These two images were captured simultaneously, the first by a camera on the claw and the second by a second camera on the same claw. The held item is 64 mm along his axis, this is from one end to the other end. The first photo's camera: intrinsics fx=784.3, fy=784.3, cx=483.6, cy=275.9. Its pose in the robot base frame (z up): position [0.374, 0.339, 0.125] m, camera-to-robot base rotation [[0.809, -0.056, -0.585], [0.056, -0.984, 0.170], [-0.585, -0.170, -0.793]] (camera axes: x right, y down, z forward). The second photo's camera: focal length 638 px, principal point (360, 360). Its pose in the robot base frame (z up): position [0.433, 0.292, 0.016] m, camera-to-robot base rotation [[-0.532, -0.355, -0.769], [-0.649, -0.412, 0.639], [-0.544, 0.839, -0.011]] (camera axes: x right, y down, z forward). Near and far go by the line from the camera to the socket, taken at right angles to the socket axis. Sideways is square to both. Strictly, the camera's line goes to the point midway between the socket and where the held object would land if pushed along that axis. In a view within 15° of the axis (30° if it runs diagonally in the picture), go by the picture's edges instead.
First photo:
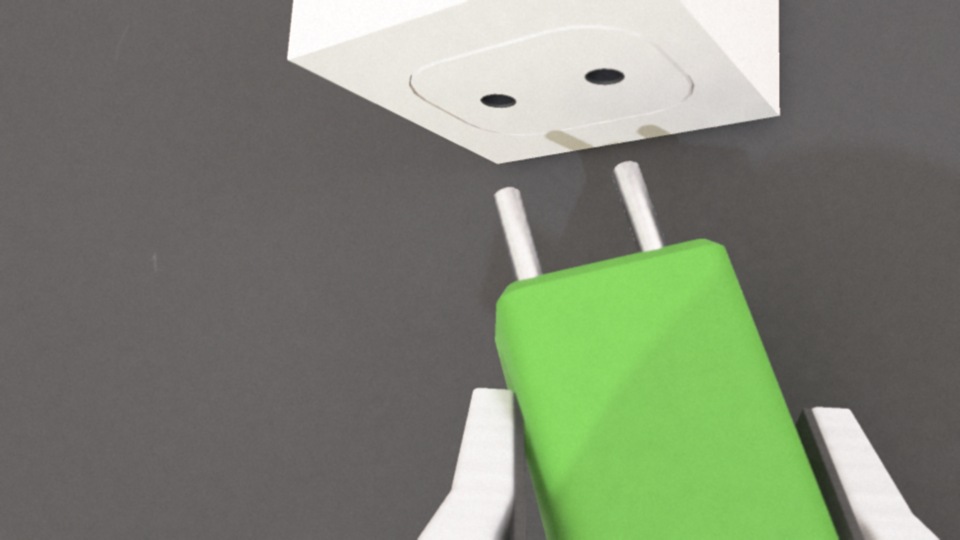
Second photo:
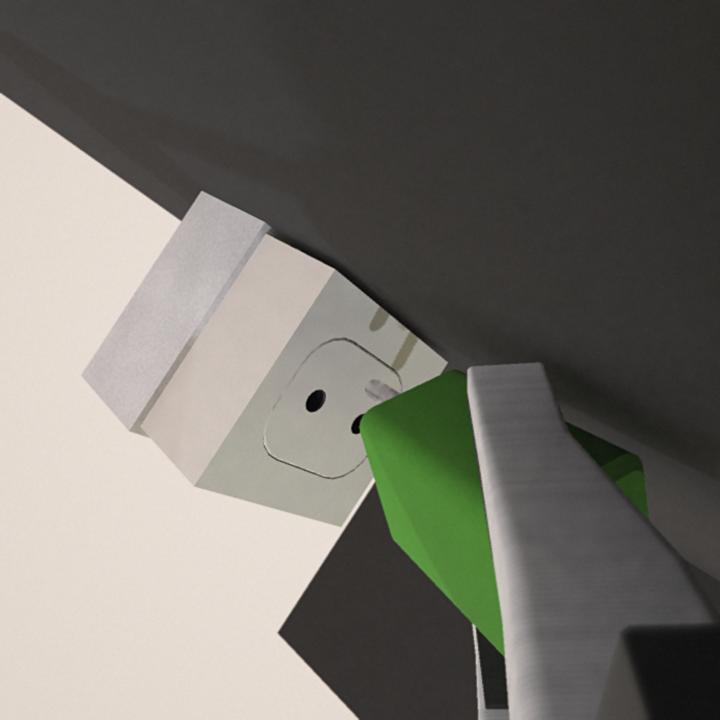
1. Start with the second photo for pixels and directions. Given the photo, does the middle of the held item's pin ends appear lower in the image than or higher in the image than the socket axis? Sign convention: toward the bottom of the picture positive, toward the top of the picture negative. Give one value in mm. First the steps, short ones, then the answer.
Leading end at (383, 424), socket at (338, 413)
Gap along the axis ≈ 13.4 mm
Pushed straight in, it lands at (345, 397)
Its miss has a component of 16.5 px toward the top of the picture
Scale that way ≈ 4.18 px/mm
Offset = 16.5 / 4.18 = 3.9 mm
Answer: -3.9
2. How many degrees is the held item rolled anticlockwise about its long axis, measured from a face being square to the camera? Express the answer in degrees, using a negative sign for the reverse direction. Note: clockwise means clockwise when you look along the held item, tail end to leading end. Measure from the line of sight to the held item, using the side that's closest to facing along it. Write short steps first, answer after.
Across its leading end, its midline runs from (375, 428) to (391, 420)
Square to the camera, that would run from (377, 431) to (389, 416)
So it's rolled about 32° clockwise
Answer: -32
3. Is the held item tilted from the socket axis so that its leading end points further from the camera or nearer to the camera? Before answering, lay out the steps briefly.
If it were straight, the held item would be seen about 55° from end-on
It's seen about 35° from end-on
Its tail end leans 55 - 35 = 20° nearer to the camera, so its leading end points further from the camera
Answer: further
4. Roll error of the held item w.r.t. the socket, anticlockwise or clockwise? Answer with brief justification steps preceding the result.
Across its leading end, its midline runs from (375, 428) to (391, 420)
Matched to the socket, that would run from (378, 432) to (388, 416)
So it's rolled about 37° clockwise
Answer: clockwise
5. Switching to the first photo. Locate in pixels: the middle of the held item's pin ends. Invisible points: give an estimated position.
(565, 180)
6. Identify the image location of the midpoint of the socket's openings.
(549, 89)
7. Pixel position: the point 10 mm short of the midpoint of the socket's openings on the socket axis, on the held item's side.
(546, 151)
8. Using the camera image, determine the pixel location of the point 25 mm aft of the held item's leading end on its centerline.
(613, 330)
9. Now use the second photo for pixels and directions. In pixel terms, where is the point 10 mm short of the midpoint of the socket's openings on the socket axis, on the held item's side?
(366, 433)
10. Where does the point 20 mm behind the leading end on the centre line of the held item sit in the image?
(429, 458)
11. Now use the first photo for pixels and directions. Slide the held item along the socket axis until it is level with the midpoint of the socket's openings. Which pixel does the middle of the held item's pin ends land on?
(568, 97)
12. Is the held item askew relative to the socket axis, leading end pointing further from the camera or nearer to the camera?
further
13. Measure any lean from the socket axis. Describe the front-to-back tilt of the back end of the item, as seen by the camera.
Leaning toward the camera
